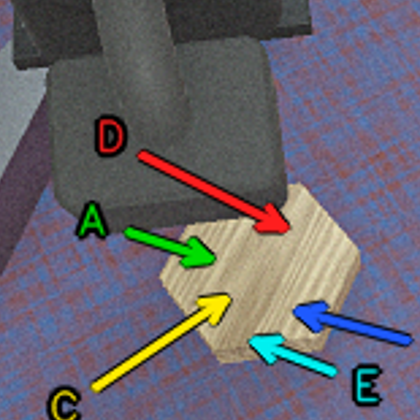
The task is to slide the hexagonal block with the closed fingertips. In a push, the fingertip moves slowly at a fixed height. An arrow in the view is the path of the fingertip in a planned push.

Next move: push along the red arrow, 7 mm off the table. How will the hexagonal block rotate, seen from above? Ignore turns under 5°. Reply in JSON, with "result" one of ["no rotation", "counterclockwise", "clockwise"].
{"result": "clockwise"}
